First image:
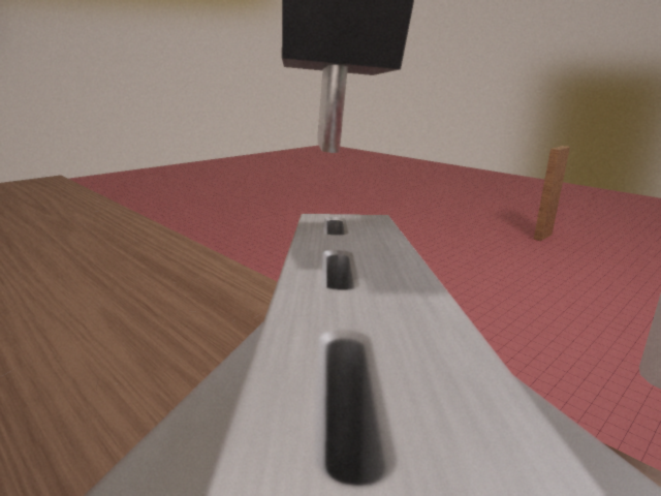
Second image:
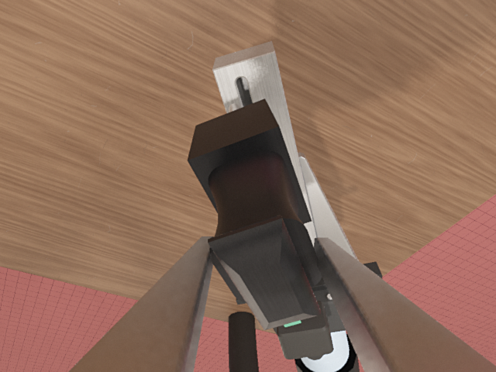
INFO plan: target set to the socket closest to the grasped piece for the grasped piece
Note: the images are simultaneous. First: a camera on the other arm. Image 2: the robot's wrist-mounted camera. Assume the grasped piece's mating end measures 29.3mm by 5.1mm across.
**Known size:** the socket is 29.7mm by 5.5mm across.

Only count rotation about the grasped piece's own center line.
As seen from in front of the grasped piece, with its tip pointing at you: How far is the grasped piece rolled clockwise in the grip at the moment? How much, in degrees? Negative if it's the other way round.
21
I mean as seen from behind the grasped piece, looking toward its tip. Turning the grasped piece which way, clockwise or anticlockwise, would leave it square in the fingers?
clockwise
